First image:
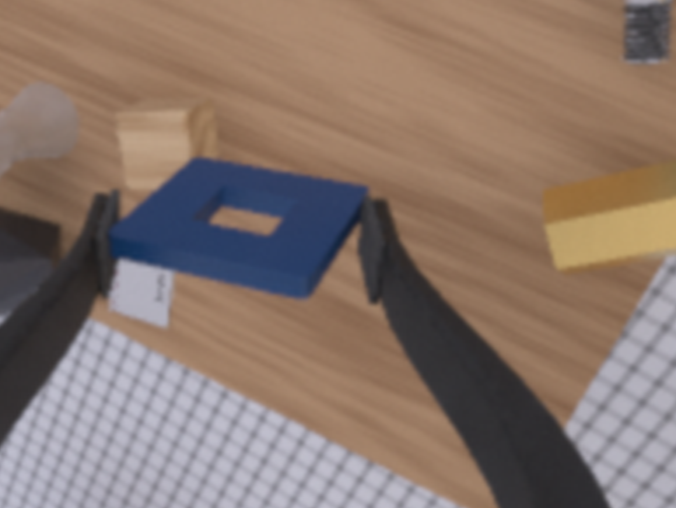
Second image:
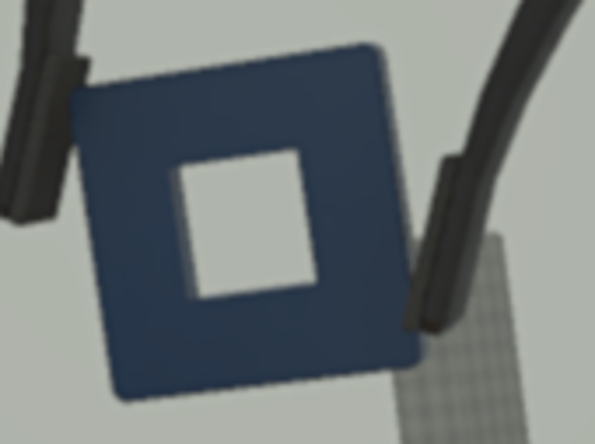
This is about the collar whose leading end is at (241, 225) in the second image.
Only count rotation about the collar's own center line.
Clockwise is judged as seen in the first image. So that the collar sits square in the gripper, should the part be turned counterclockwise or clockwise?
counterclockwise

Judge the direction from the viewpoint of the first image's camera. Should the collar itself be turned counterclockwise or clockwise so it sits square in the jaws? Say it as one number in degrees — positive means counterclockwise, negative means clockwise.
22
